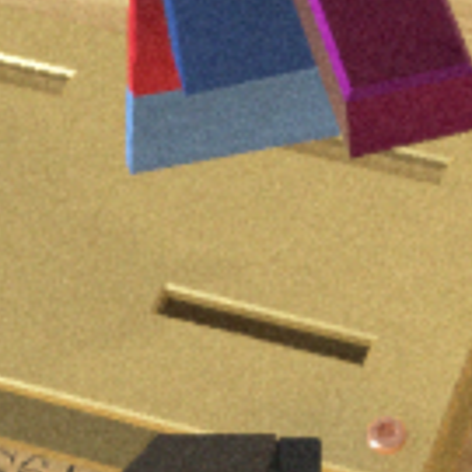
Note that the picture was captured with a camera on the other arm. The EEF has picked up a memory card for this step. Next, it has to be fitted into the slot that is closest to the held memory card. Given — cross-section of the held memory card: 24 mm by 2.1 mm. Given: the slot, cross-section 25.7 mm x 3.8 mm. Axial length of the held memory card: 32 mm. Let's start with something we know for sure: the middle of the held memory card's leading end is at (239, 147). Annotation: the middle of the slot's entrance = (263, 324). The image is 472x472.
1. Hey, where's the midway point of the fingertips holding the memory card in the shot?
(255, 16)
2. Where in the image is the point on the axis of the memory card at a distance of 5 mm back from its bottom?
(242, 115)
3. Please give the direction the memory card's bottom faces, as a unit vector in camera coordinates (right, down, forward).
[-0.14, 0.49, 0.86]
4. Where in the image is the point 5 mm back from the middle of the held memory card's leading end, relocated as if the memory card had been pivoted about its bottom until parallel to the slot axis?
(234, 114)
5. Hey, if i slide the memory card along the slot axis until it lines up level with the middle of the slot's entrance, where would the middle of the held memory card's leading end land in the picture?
(263, 311)
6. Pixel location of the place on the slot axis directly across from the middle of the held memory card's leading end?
(239, 161)
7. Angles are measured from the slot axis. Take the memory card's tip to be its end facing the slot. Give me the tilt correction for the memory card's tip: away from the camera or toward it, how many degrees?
Toward the camera, 4°
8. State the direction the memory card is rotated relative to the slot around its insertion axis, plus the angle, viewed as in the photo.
counterclockwise, 38°
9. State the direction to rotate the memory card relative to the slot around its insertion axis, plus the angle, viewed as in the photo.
clockwise, 38°
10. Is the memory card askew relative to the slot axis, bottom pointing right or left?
left
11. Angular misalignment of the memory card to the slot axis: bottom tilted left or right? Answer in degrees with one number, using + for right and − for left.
-9
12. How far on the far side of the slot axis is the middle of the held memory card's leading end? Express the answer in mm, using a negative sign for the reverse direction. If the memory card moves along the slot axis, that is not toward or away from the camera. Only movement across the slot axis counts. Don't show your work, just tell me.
1.9
